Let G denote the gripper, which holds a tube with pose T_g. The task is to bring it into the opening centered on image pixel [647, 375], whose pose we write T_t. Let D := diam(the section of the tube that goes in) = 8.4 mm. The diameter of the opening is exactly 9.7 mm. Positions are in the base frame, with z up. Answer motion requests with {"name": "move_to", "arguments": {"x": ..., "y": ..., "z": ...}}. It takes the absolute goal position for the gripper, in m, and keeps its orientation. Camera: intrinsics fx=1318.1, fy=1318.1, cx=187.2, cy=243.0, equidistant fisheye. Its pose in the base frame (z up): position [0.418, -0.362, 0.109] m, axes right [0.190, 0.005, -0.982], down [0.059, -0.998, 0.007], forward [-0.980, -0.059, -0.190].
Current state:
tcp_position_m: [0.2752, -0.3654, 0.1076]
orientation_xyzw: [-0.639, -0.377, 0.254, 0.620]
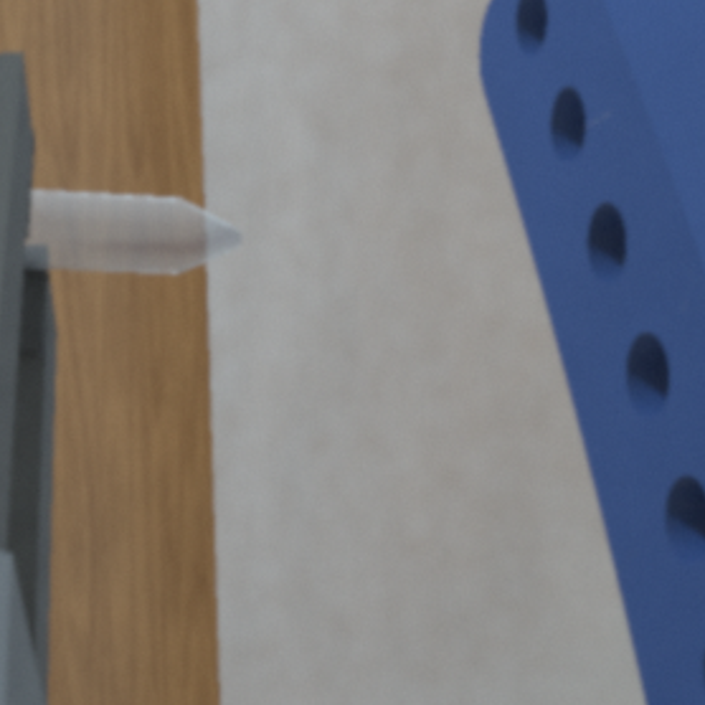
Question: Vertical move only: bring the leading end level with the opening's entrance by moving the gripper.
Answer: {"name": "move_to", "arguments": {"x": 0.2752, "y": -0.3654, "z": 0.0655}}
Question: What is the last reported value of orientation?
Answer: [-0.639, -0.377, 0.254, 0.620]
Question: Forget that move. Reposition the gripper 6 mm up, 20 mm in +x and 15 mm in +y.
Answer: {"name": "move_to", "arguments": {"x": 0.2952, "y": -0.3504, "z": 0.1136}}
